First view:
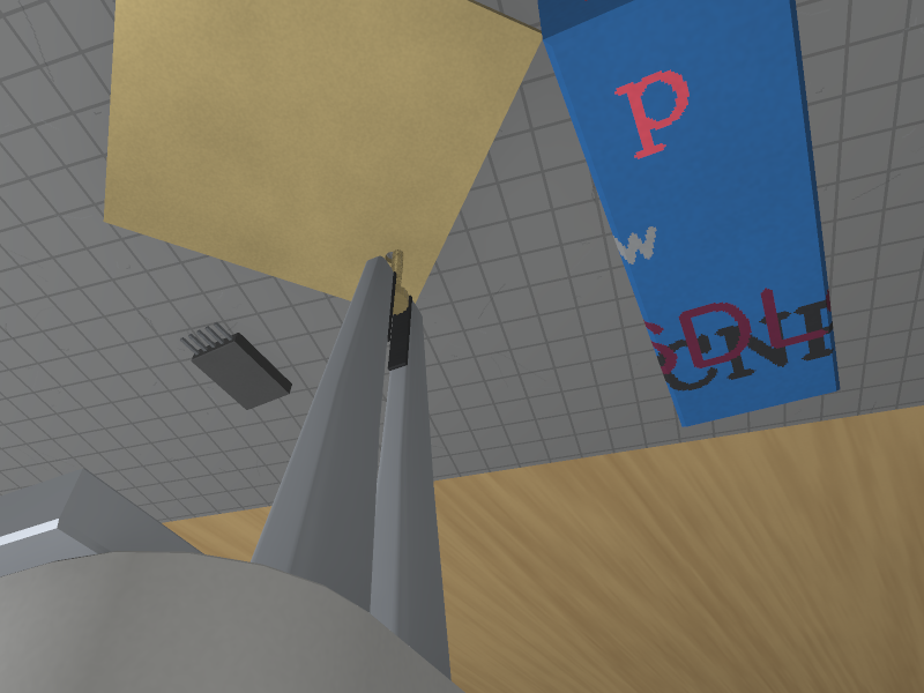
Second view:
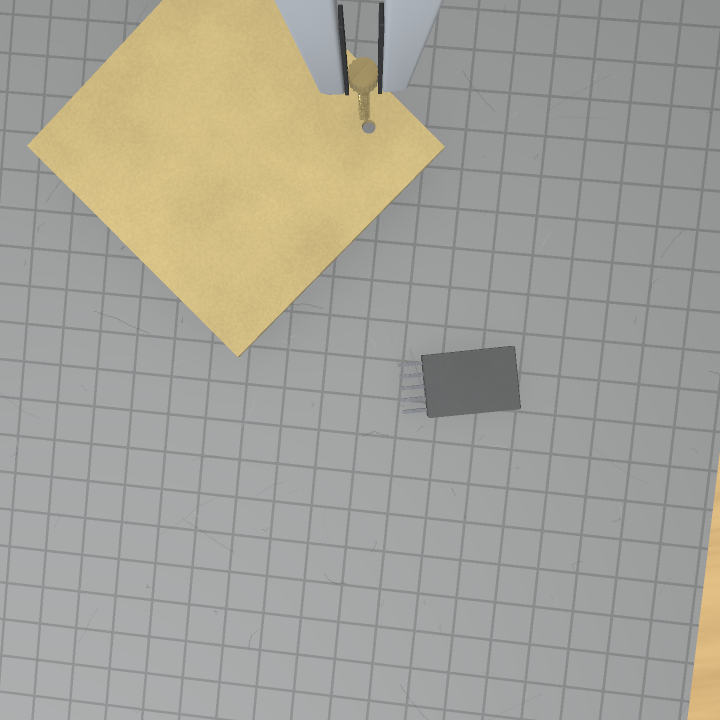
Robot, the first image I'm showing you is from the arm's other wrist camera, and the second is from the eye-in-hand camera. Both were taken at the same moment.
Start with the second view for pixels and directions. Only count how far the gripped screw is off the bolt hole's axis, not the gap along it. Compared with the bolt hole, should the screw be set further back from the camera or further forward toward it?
Further forward
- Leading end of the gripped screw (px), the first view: (398, 254)
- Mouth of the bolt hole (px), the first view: (392, 257)
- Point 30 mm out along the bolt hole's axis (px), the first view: (378, 336)
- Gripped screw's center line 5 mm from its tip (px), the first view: (396, 265)
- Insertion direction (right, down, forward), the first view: [0.03, -0.69, 0.72]
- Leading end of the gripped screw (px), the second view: (364, 116)
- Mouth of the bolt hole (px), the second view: (368, 126)
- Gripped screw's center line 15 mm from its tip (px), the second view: (363, 83)
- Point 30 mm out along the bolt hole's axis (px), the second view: (366, 61)
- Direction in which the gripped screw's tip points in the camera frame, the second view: [0.03, 0.01, 1.00]
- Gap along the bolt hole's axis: 1 mm
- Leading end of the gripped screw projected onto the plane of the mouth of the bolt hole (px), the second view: (364, 118)
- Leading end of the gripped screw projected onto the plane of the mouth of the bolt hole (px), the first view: (398, 251)
